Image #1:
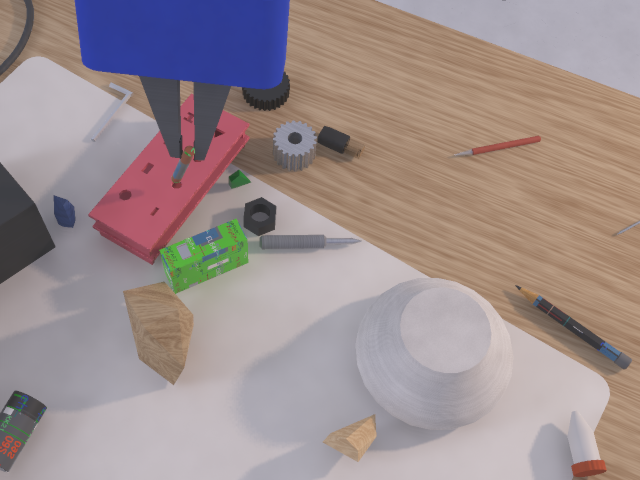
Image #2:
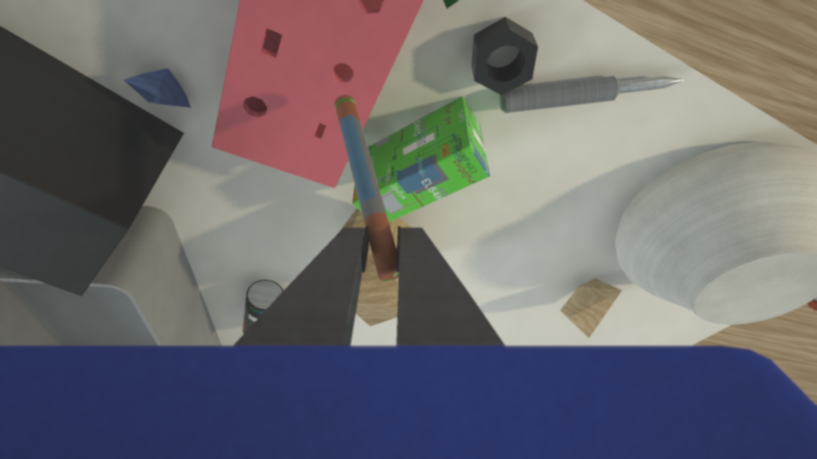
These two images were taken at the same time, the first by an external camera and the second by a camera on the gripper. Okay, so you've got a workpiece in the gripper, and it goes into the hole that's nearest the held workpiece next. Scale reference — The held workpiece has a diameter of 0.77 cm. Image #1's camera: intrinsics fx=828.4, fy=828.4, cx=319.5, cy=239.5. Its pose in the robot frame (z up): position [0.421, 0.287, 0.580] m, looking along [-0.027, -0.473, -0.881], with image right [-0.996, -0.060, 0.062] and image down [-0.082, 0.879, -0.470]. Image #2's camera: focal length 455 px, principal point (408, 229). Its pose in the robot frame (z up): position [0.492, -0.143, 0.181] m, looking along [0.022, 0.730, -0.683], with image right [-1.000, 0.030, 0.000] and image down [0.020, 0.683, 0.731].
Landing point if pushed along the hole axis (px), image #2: (347, 82)
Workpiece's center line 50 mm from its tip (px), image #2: (373, 212)
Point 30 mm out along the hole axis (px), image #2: (334, 116)
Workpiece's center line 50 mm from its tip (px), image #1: (185, 160)
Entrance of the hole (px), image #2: (342, 73)
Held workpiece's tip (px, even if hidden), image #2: (344, 101)
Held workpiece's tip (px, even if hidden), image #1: (176, 178)
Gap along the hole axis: 14 mm
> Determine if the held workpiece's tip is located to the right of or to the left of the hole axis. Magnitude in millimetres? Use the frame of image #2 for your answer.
Right, 2 mm
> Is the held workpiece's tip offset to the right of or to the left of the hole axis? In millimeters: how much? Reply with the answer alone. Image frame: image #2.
Right, 2 mm
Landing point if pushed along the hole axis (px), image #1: (177, 188)
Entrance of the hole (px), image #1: (176, 184)
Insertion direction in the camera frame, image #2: [0.00, -0.73, 0.68]
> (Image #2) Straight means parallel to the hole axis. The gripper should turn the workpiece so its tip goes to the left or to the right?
So the tip goes to the right.
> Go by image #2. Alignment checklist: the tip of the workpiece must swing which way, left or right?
right
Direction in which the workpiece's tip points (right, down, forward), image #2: [-0.26, -0.85, 0.46]
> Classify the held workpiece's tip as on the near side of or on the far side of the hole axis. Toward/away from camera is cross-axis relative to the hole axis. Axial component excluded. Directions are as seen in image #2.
Far side
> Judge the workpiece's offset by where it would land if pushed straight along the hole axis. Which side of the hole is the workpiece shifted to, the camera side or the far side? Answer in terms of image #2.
The far side, 3 mm.
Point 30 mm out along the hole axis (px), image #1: (173, 163)
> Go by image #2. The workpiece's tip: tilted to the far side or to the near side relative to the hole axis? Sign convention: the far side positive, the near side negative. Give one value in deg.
-10
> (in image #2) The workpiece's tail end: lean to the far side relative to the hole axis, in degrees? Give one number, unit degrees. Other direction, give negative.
10
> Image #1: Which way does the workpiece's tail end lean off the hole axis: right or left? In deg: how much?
Right, 10°
